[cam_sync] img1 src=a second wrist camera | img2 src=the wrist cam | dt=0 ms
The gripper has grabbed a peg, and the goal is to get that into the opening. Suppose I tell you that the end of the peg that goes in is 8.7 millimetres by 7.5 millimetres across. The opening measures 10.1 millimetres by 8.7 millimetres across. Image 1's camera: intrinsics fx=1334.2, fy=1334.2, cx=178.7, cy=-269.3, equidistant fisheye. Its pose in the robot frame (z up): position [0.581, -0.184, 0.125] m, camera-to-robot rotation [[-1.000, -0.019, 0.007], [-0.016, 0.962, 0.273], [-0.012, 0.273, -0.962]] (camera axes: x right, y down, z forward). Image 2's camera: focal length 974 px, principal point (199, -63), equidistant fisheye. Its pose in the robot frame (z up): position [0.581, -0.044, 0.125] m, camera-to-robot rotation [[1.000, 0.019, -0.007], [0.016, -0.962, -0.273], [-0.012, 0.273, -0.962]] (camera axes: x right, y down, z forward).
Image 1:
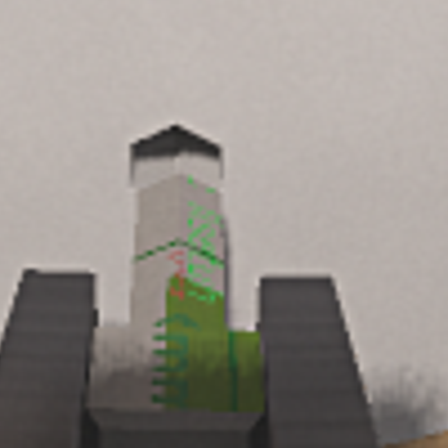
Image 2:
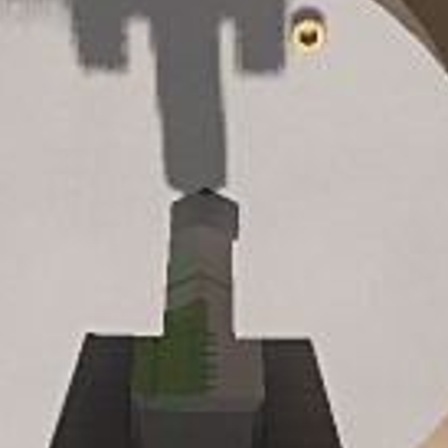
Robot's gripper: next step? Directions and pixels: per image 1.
It's lined up and straight, so slide it straight in.
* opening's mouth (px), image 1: (175, 168)
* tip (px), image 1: (179, 209)
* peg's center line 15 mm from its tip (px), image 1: (177, 316)
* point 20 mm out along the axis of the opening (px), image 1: (171, 303)
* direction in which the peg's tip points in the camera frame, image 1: [0.01, -0.27, 0.96]
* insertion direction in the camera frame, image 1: [0.01, -0.27, 0.96]
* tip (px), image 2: (200, 253)
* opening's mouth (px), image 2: (204, 221)
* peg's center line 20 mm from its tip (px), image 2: (198, 360)
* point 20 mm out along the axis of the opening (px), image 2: (203, 317)
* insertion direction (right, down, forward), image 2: [0.01, -0.27, 0.96]
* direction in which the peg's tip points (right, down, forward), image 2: [0.01, -0.27, 0.96]
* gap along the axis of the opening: 7.0 mm
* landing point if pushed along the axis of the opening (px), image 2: (200, 222)
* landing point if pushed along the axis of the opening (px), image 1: (180, 166)
